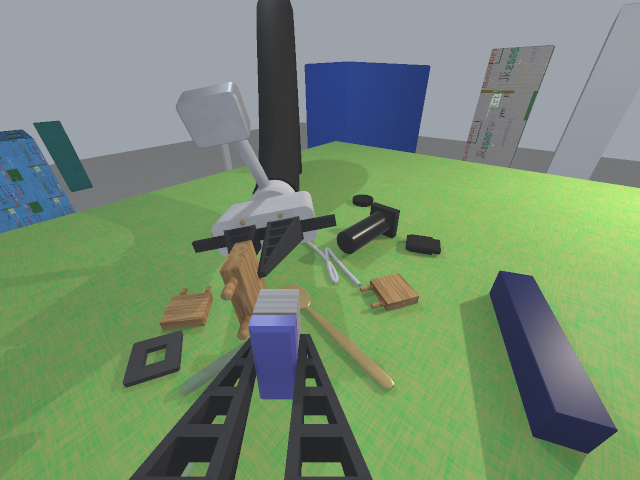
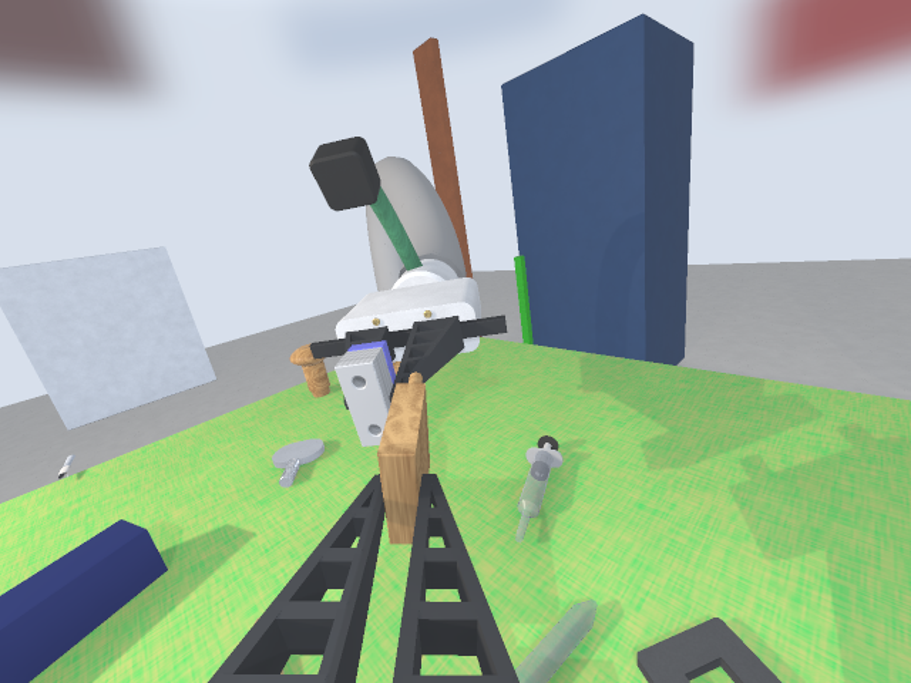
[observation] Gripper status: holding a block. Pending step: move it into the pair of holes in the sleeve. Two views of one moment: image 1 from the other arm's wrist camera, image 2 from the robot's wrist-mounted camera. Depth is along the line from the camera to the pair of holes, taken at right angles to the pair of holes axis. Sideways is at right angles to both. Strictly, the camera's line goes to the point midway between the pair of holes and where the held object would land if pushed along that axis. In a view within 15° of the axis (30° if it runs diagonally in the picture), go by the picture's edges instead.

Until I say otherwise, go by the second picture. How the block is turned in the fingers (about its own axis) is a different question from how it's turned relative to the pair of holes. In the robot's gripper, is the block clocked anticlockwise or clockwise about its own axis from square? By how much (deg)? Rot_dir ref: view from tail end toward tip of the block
0°

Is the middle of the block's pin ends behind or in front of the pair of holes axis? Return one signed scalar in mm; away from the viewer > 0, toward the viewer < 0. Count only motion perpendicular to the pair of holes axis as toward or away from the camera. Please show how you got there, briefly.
The second picture: tip at [418, 402], pair of holes at [366, 407]
The first picture: tip at [234, 317], pair of holes at [283, 324]
Let g be the gap along the axis, d the offset away from the second picture's camera, and s the offset to the right in the second picture
s ≈ 19.3 mm
In the second picture it looks -10.8 mm out along the axis: 0.63 g + 0.78 d - 0.07 s = -10.8
In the first picture it looks -0.2 mm out along the axis: 0.71 g - 0.5 d - 0.5 s = -0.2
Solving: g = 3.0 mm, d = -14.6 mm
Answer: -14.6

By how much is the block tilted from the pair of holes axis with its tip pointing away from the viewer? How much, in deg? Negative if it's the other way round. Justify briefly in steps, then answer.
Tip at [418, 402]
50 mm back along its center line: [401, 502]
If it were straight, that would be at [388, 496]
The difference has a component of 0.9 px away from the viewer
At about 2.43 px/mm, that's 0.9 / 2.43 = 0.4 mm
Its tail end leans asin(0.4 / 50) = 0° that way
Answer: 0

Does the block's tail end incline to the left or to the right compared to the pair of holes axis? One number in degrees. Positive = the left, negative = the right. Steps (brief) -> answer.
Tip at [418, 402]
50 mm back along its center line: [401, 502]
If it were straight, that would be at [388, 496]
The difference has a component of 14.1 px to the right
At about 3.33 px/mm, that's 14.1 / 3.33 = 4.2 mm
Its tail end leans asin(4.2 / 50) = 5° that way, so its tip points to the left
Answer: -5

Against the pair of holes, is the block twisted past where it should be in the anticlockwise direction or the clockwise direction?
clockwise

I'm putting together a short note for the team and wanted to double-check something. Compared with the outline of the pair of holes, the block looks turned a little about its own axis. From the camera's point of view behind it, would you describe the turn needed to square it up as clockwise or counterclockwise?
Counterclockwise
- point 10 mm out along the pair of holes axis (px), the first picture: [285, 310]
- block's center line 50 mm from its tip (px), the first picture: [252, 267]
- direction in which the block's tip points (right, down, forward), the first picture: [0.07, 0.40, -0.92]
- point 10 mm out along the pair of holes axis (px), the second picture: [359, 421]
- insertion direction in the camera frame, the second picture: [0.08, -0.41, 0.91]
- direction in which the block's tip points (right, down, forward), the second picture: [0.01, -0.45, 0.89]
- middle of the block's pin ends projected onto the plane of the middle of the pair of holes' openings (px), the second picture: [419, 398]
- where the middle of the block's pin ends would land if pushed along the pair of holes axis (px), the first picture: [232, 322]
